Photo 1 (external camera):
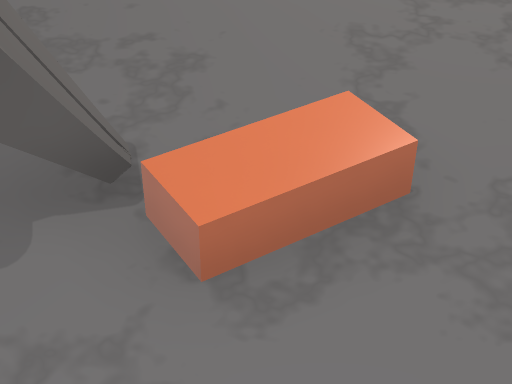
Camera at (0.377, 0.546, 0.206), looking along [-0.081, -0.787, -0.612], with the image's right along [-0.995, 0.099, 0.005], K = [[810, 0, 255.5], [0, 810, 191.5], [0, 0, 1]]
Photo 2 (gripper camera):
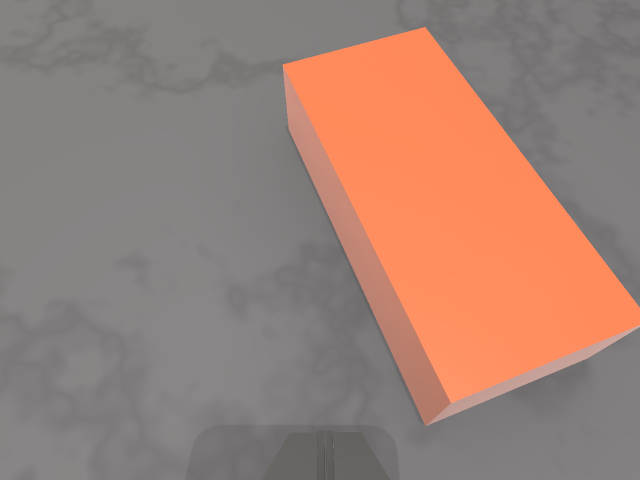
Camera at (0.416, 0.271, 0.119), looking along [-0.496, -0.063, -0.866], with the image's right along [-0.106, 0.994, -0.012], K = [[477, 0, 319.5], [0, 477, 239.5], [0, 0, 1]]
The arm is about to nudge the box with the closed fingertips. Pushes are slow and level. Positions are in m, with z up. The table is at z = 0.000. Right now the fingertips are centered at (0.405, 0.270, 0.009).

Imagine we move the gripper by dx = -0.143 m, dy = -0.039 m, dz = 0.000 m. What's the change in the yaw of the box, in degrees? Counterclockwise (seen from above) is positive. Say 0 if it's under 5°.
0

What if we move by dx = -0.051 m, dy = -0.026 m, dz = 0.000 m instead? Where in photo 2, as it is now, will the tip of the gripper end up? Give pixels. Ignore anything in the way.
(248, 236)

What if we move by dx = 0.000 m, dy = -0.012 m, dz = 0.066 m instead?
(198, 364)
